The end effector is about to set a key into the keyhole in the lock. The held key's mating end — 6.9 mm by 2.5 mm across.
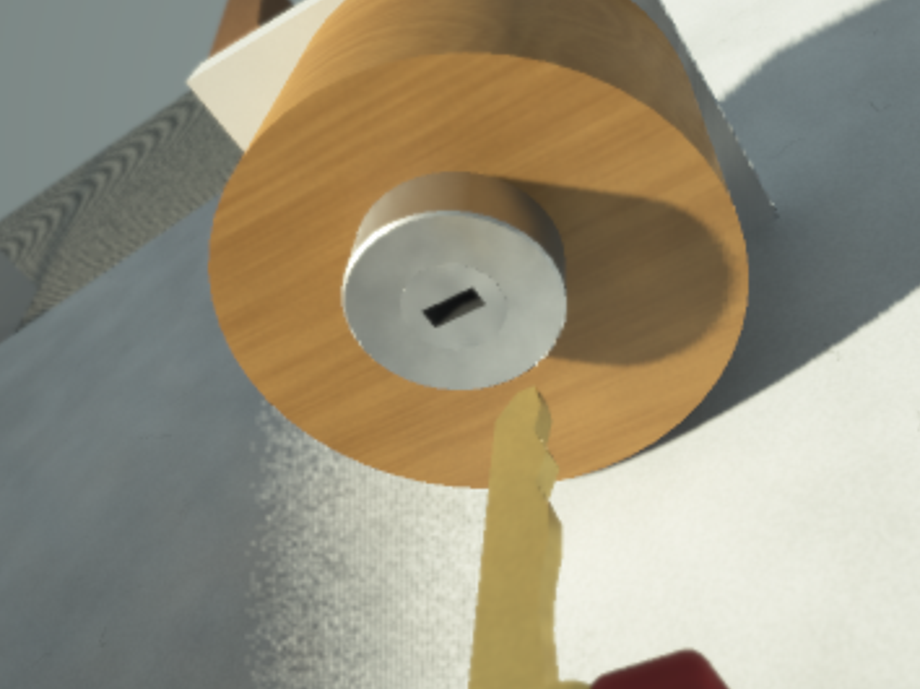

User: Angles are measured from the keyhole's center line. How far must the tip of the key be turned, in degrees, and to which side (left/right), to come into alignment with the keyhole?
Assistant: 2 degrees, left
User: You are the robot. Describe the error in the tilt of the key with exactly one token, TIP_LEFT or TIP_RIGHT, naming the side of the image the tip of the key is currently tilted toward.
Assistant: TIP_RIGHT
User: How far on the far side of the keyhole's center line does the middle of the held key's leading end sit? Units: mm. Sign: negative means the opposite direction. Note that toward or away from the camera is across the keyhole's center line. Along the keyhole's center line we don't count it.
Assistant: -1.9
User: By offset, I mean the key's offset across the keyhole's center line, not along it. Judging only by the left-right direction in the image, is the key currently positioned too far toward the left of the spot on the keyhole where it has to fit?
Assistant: No
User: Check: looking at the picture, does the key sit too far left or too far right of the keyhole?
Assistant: Too far right
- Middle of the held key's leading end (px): (532, 397)
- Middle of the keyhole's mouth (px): (453, 307)
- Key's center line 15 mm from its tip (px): (525, 516)
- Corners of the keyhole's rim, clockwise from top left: (421, 310), (472, 286), (486, 304), (435, 328)
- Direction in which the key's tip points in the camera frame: [0.07, -0.46, 0.88]
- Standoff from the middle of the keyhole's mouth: 16.0 mm
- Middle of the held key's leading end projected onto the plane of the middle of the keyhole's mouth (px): (532, 300)
